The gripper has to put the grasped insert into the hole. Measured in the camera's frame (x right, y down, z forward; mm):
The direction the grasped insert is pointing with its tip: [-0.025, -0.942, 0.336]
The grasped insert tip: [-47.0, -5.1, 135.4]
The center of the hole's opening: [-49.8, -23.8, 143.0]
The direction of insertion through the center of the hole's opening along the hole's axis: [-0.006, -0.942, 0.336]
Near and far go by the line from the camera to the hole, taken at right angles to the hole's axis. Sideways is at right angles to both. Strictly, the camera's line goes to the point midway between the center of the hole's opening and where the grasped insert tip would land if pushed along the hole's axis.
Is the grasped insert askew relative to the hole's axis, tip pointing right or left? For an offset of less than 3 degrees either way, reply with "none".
none

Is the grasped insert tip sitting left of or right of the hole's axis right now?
Right

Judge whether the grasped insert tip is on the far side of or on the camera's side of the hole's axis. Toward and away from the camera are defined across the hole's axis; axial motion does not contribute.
Camera's side
